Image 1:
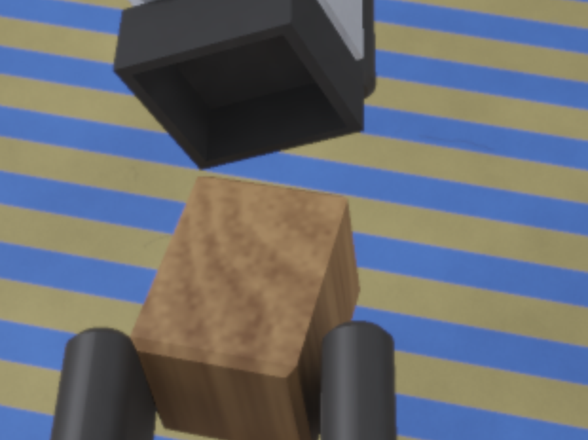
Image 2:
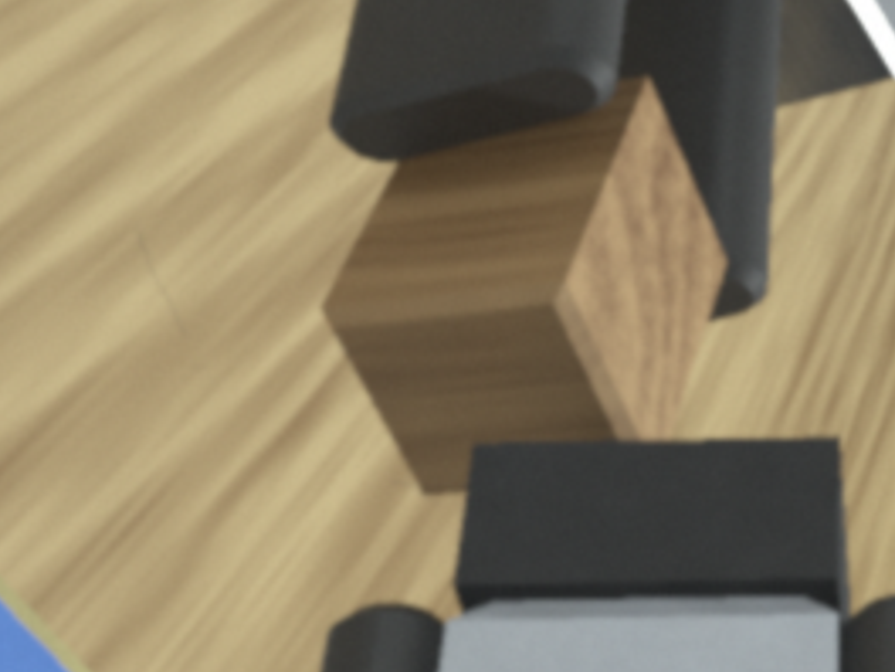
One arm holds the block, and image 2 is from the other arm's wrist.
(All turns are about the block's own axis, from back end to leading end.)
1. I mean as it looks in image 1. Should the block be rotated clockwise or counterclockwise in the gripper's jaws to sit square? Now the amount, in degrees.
clockwise, 3°
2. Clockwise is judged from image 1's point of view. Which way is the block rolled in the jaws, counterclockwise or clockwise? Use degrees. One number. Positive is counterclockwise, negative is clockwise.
3
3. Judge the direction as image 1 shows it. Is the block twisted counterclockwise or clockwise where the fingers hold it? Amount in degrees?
counterclockwise, 3°
